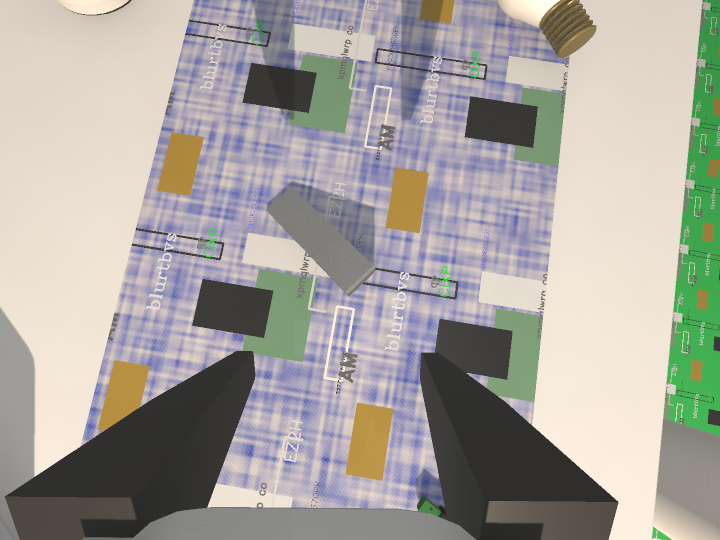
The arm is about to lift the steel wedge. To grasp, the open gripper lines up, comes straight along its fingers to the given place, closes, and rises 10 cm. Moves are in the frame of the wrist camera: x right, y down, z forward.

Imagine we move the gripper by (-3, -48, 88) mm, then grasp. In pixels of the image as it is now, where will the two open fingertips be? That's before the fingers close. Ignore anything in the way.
(286, 257) and (393, 258)

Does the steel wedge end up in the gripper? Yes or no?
Yes
